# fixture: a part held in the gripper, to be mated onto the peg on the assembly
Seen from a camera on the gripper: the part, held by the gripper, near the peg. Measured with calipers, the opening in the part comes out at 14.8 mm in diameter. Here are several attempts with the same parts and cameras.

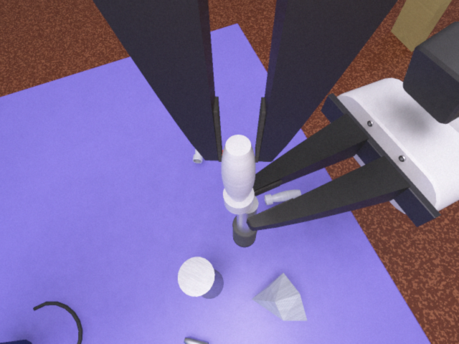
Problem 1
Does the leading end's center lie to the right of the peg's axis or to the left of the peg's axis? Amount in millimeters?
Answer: Left, 5.7 mm

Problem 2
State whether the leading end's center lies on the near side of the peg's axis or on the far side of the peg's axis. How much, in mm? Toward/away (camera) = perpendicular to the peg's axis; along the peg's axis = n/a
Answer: Near side, 0.5 mm
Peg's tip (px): (247, 203)

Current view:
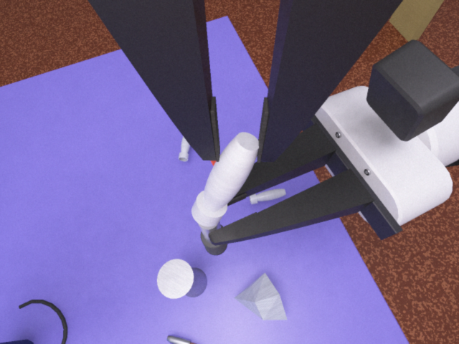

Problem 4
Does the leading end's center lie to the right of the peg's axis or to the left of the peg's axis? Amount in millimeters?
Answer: Right, 0.1 mm

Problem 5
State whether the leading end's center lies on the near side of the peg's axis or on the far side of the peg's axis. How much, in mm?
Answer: Near side, 0.1 mm
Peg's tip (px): (208, 218)

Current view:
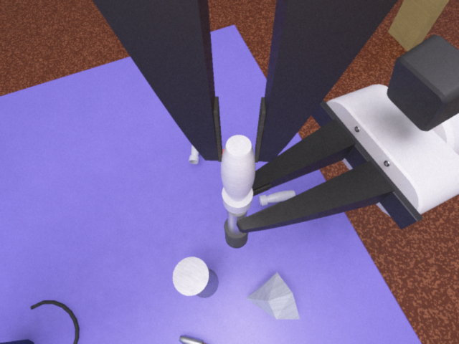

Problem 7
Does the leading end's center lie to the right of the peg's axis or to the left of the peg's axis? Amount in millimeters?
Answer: 0.0 mm

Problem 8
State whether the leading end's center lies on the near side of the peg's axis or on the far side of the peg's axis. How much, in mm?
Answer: 0.0 mm
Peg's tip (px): (237, 206)

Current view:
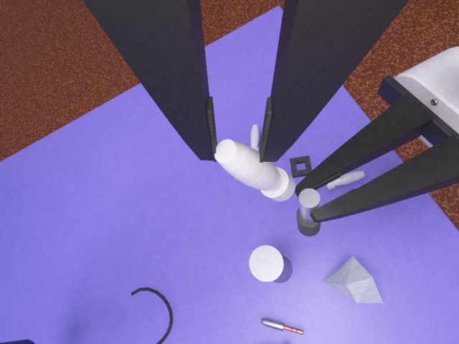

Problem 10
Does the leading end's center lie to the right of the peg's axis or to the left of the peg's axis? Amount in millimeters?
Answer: Left, 17.0 mm

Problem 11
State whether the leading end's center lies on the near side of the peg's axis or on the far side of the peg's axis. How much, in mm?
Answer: Near side, 0.4 mm
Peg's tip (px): (309, 197)

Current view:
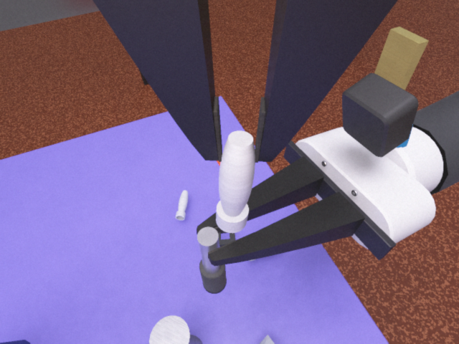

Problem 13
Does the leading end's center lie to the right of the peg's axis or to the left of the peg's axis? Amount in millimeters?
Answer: Right, 15.6 mm

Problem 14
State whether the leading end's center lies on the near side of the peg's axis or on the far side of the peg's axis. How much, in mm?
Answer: Near side, 2.5 mm
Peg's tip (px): (207, 236)

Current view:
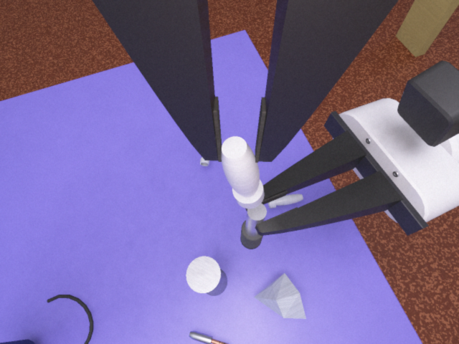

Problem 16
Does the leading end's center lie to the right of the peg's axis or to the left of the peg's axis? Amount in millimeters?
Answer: Left, 6.7 mm
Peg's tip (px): (256, 211)

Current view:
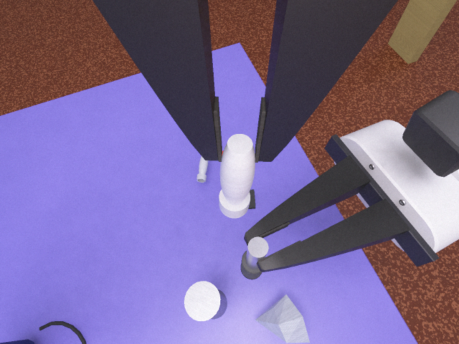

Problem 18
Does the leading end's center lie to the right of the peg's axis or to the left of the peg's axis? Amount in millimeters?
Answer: Left, 19.0 mm

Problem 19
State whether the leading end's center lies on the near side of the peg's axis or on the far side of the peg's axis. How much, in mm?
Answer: Far side, 16.5 mm
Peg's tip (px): (258, 247)

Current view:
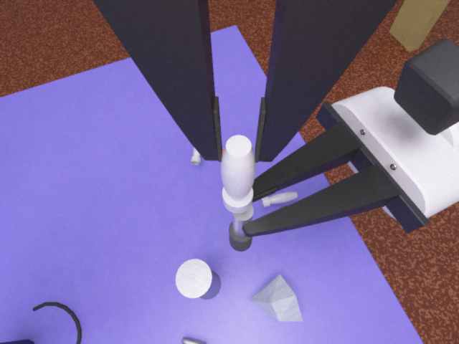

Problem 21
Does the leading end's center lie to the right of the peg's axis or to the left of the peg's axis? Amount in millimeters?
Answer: Left, 3.9 mm

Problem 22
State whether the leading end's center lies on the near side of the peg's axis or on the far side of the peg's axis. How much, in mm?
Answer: Far side, 2.9 mm
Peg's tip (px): (243, 210)
